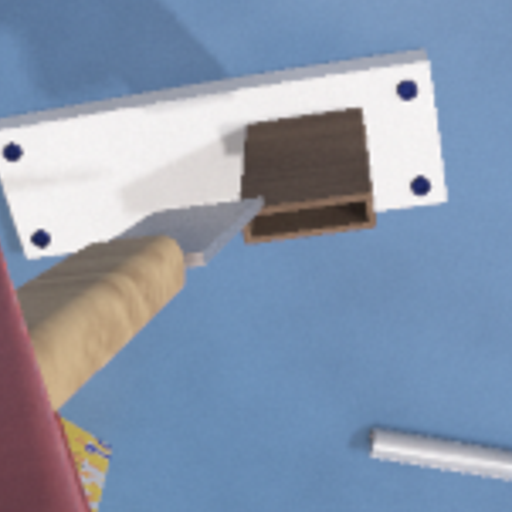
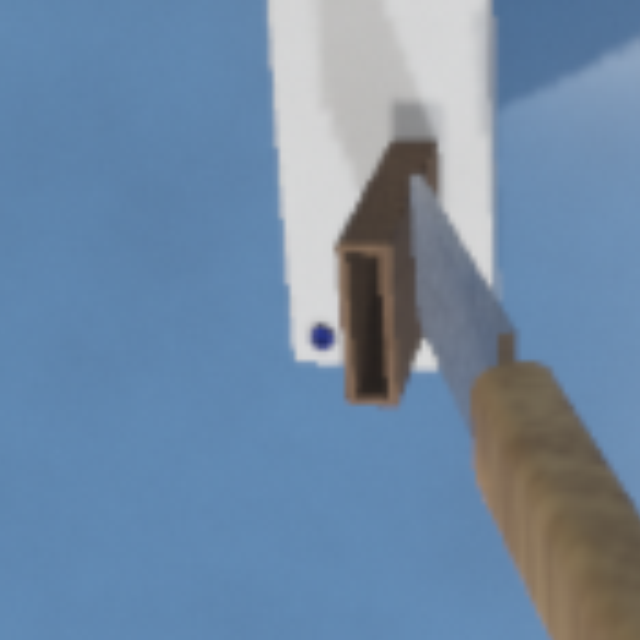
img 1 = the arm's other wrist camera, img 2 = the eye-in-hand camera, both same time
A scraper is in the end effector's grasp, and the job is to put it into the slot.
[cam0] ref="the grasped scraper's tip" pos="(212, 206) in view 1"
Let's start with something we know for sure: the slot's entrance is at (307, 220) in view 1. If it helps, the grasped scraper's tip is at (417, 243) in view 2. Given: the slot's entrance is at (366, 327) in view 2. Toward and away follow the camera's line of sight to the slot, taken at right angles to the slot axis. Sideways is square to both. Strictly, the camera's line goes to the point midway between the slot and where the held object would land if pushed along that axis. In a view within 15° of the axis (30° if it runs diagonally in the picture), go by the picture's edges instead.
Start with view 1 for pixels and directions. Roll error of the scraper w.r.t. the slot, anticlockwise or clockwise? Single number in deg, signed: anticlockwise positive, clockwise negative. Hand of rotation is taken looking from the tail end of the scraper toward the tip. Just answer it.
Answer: 0

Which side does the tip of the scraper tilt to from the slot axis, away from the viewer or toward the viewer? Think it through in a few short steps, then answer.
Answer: Tip at (212, 206)
50 mm back along its center line: (141, 261)
If it were straight, that would be at (187, 370)
The difference has a component of 91.9 px toward the viewer
At about 5.54 px/mm, that's 91.9 / 5.54 = 16.6 mm
Its tail end leans asin(16.6 / 50) = 19° that way, so its tip points away from the viewer
Answer: Away

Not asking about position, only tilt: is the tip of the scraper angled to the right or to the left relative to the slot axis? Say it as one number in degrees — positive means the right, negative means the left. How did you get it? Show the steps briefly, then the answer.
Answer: Tip at (212, 206)
50 mm back along its center line: (141, 261)
If it were straight, that would be at (187, 370)
The difference has a component of 51.8 px to the left
At about 6.79 px/mm, that's 51.8 / 6.79 = 7.6 mm
Its tail end leans asin(7.6 / 50) = 9° that way, so its tip points to the right
Answer: 9

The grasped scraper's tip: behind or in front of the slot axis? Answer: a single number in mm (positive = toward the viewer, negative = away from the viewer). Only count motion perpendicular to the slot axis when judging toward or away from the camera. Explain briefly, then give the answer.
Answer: View 1: tip at (212, 206), slot at (307, 220)
View 2: tip at (417, 243), slot at (366, 327)
Let g be the gap along the axis, d the offset away from view 1's camera, and s the offset to the right in view 1
s ≈ -18.1 mm
In view 1 it looks -2.5 mm out along the axis: 0.5 g + 0.86 d + 0.07 s = -2.5
In view 2 it looks 1.6 mm across the axis (right is positive): -0.98 d + 0.18 s = 1.6
Solving: g = 6.1 mm, d = -5.0 mm
Answer: 5.0
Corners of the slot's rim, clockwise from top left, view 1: (246, 217), (365, 201), (368, 222), (251, 238)
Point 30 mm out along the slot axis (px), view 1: (306, 309)
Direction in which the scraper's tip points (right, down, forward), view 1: [0.38, -0.24, 0.89]
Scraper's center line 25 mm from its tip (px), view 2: (455, 316)
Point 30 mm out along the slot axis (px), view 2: (317, 438)
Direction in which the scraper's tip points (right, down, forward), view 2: [-0.33, -0.28, 0.90]
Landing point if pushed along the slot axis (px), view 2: (425, 224)
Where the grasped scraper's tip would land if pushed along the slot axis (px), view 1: (214, 190)

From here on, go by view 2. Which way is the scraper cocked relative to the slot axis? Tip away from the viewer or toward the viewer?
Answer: Away

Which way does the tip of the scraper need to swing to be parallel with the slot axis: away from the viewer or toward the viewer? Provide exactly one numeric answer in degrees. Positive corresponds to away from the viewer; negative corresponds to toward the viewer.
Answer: -13
